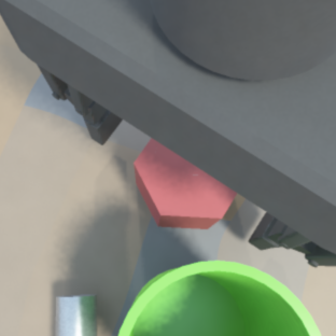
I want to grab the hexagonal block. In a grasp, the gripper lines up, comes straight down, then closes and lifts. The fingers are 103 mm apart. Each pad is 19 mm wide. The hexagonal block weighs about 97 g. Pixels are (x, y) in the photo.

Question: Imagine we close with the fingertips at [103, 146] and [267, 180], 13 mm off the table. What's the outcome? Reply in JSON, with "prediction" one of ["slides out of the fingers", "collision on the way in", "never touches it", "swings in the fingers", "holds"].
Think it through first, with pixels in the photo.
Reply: Way in: clear.
The fingers overlap it by 30 mm from their tips.
Width at the pads: 58 mm
Once gripped, the pads press on it about 10° from head-on.
Weight: about 97 g
Center of mass: [187, 177], 11 mm horizontally from the middle of where it's gripped
The pads can hold that.
Answer: {"prediction": "holds"}
